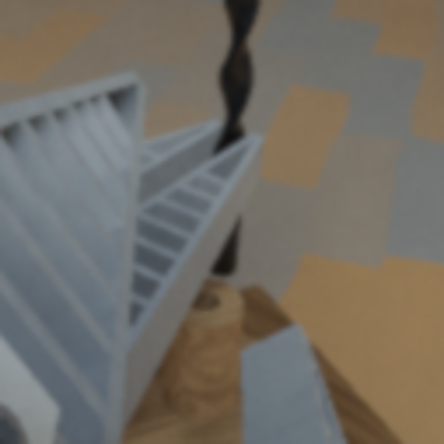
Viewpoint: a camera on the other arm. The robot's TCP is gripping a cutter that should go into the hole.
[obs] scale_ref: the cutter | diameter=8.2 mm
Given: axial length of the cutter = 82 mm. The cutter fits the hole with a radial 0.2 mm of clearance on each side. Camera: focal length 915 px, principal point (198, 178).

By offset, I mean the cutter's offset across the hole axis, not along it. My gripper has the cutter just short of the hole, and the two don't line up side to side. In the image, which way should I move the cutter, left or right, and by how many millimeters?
Left, 4.0 mm

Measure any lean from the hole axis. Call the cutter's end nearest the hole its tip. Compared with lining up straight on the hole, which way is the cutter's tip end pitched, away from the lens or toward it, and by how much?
Away from the lens, 6°

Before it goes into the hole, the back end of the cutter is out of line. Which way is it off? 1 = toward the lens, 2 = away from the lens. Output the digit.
1

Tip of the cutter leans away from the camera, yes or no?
Yes
